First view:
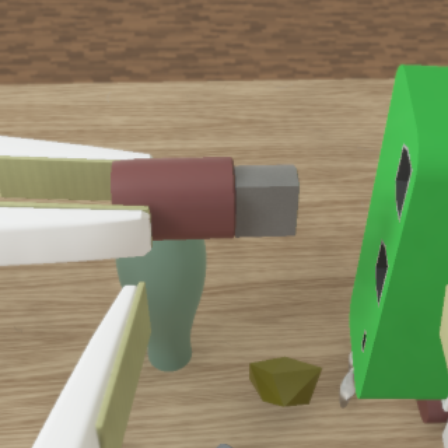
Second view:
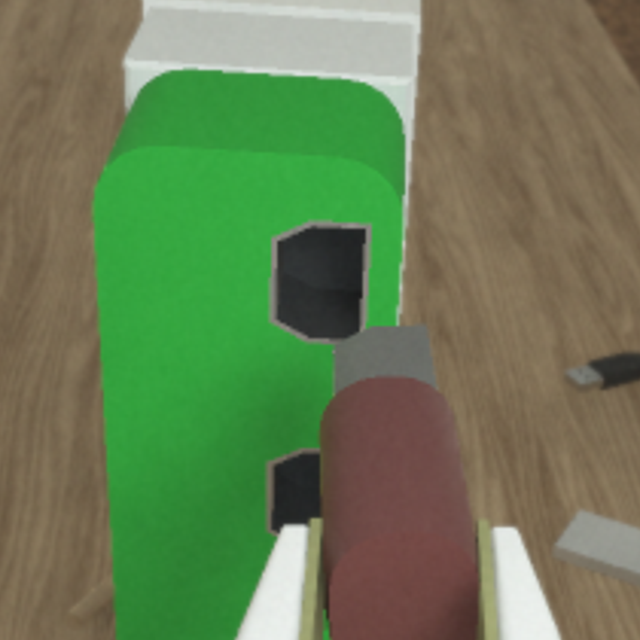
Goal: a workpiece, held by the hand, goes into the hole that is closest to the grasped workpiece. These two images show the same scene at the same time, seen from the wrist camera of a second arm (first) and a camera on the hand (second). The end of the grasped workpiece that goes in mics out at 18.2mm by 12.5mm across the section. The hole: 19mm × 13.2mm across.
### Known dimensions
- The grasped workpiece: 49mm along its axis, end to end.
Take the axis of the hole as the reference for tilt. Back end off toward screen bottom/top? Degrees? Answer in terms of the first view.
Toward screen bottom, 3°
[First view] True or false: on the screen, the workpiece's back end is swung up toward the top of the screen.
False
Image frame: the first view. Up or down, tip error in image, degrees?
Up 3°
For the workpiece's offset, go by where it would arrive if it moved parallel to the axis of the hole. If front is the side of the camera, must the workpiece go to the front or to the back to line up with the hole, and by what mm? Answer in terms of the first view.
To the back, 8.0 mm.
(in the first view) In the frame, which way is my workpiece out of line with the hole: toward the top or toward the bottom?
bottom
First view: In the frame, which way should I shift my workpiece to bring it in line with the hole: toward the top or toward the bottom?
top
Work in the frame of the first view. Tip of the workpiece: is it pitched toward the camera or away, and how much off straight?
Away, 3°
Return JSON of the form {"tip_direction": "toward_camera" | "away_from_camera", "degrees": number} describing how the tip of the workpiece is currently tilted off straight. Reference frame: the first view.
{"tip_direction": "away_from_camera", "degrees": 3}
